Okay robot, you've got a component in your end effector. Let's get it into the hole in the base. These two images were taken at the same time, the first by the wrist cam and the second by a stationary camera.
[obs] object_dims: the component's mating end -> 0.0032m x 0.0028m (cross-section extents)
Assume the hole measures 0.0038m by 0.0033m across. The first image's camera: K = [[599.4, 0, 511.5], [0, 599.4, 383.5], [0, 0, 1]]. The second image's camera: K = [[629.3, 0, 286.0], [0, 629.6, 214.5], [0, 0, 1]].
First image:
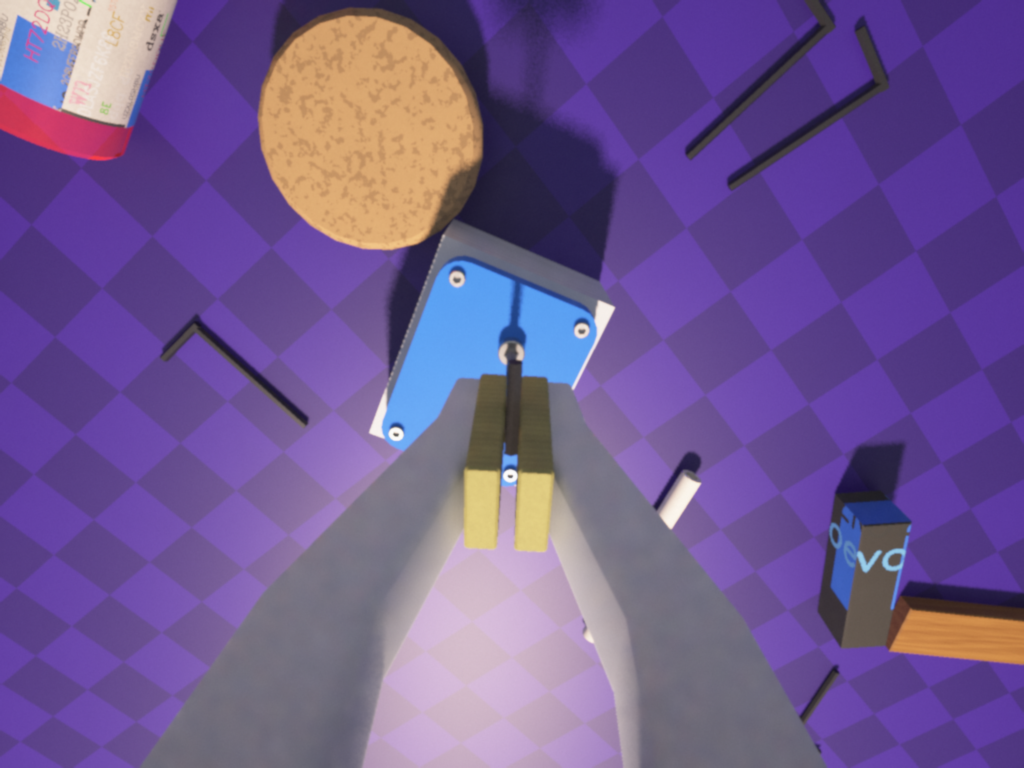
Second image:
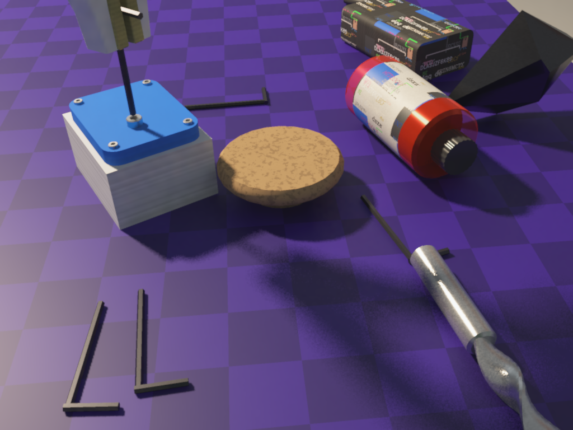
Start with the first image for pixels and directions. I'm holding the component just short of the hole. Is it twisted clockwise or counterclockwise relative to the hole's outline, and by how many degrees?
Counterclockwise, 20 degrees.
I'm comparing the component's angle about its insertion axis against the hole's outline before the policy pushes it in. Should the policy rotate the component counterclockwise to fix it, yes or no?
No.
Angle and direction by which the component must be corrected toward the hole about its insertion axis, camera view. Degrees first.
20° clockwise
